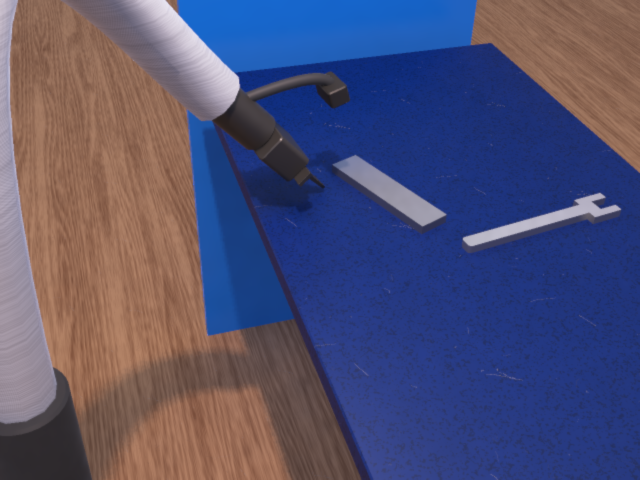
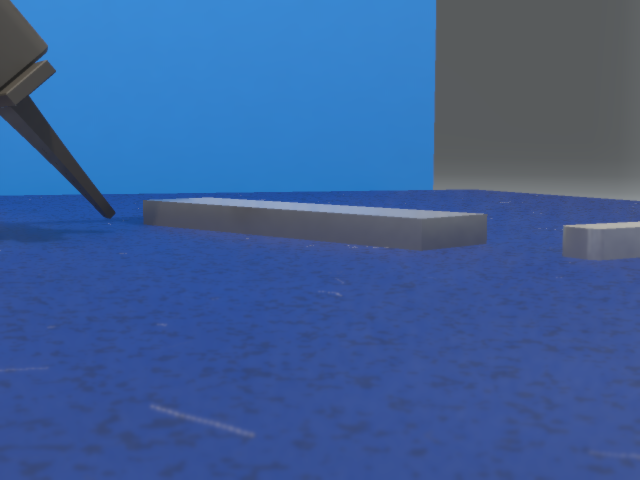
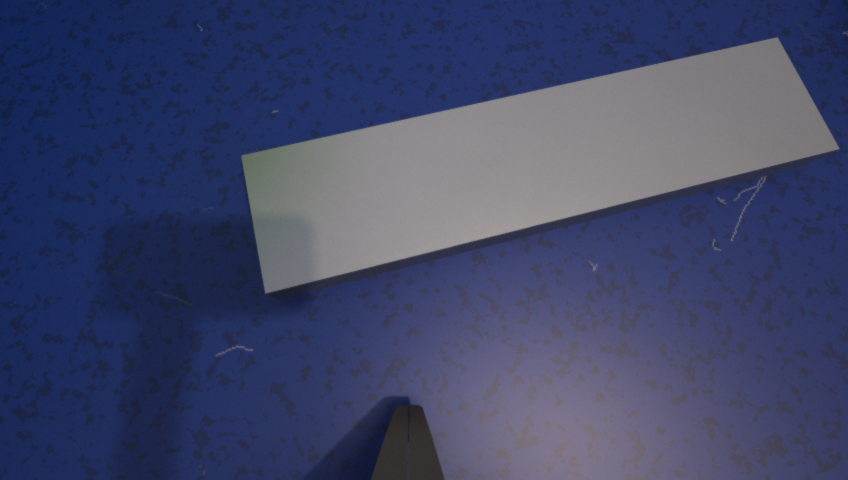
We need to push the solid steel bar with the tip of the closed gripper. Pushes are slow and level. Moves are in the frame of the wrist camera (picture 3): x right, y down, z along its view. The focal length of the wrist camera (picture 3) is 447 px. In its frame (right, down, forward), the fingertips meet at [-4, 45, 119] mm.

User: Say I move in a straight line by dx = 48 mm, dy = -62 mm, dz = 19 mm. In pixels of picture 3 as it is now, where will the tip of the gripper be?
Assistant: [566, 184]

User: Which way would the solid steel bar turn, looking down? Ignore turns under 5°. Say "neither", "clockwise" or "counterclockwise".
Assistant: neither

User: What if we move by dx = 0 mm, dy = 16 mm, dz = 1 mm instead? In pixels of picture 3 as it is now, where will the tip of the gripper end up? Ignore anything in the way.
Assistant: [409, 466]
